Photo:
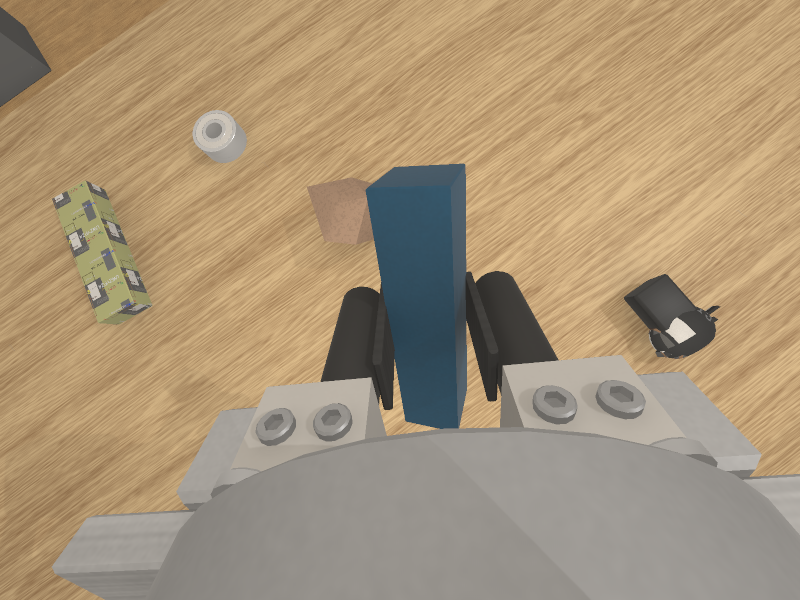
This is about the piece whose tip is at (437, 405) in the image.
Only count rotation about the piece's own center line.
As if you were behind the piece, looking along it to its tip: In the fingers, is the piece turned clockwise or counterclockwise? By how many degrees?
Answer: 17.8 degrees clockwise
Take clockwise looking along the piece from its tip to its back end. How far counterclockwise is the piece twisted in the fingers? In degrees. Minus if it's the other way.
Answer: 17.8
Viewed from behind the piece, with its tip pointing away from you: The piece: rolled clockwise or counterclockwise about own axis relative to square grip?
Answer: clockwise
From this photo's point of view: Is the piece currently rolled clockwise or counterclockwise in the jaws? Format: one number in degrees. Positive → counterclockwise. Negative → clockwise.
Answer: -17.8
